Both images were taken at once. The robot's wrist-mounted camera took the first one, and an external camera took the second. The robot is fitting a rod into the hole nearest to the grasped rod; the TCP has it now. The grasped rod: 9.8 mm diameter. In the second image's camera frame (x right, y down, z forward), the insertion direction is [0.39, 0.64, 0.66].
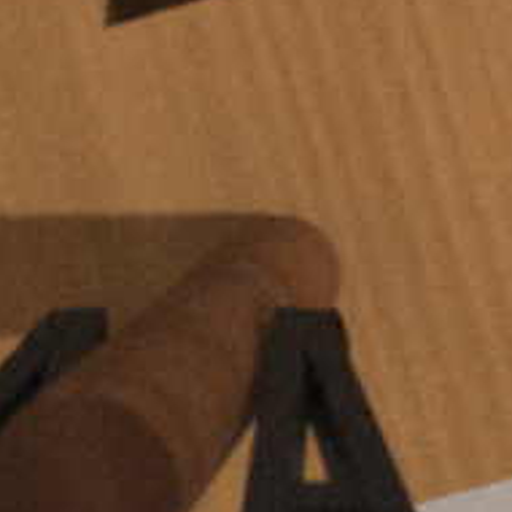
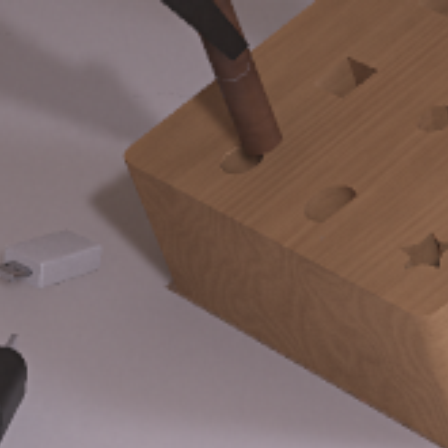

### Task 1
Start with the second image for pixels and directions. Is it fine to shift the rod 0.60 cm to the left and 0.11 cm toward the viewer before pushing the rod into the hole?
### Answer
No. Tilt the rod's back end 5° toward the viewer, pivoting on its tip. Then make that move, and guide it straight in.
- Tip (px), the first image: (280,275)
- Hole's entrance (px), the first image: (281,347)
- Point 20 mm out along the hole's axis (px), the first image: (258,410)
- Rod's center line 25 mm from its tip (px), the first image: (217,343)
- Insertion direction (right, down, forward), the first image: [0.00, -0.18, 0.98]
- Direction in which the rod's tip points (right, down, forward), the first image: [0.09, -0.18, 0.98]
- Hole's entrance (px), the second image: (241,159)
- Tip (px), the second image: (262,143)
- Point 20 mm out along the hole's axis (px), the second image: (218,95)
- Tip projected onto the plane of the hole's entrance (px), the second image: (264,147)
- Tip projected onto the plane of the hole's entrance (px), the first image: (282,272)

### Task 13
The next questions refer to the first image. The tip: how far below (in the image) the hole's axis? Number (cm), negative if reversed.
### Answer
-0.61

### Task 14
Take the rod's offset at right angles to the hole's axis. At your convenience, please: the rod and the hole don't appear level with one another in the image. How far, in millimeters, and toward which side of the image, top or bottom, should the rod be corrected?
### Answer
Toward the bottom, 6.1 mm
